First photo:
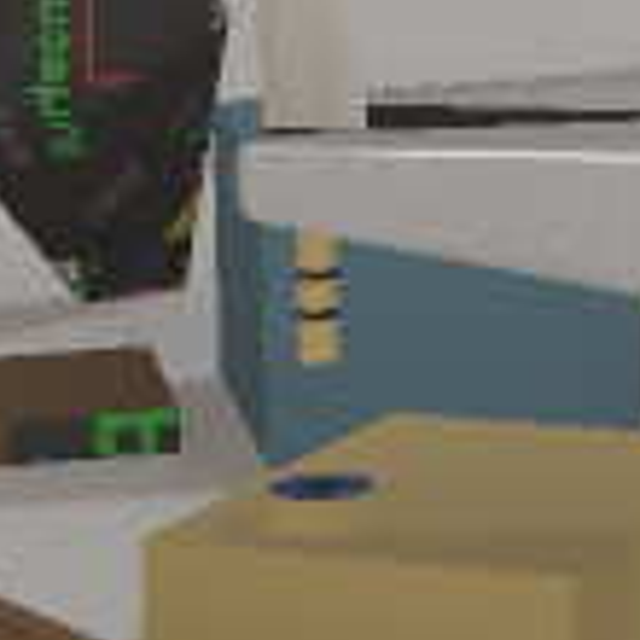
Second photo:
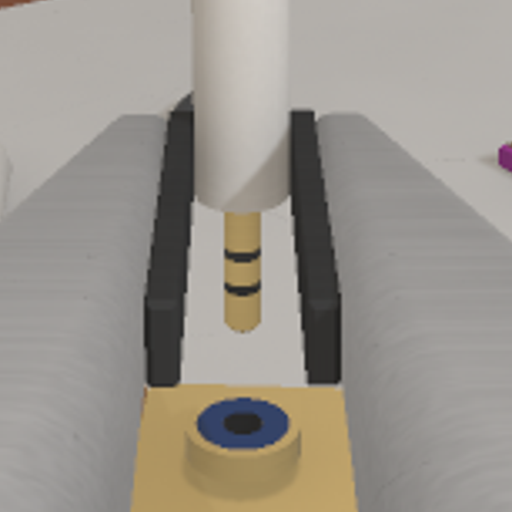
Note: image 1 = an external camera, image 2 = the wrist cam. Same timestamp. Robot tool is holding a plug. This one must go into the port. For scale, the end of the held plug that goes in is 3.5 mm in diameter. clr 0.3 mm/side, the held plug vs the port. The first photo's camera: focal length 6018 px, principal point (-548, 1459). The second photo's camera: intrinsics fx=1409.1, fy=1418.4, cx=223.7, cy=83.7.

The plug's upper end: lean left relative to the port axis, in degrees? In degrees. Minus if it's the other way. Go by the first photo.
0
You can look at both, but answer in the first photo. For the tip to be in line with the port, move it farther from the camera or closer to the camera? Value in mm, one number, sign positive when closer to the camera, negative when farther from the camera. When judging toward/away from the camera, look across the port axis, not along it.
0
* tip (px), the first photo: (319, 364)
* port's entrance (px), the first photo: (320, 486)
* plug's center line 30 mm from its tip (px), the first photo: (311, 19)
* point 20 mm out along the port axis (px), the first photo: (315, 261)
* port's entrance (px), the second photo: (243, 423)
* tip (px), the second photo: (242, 326)
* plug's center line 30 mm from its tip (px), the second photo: (240, 30)
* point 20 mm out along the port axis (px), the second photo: (241, 241)
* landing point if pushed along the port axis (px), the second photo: (243, 424)
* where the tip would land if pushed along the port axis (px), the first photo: (322, 486)
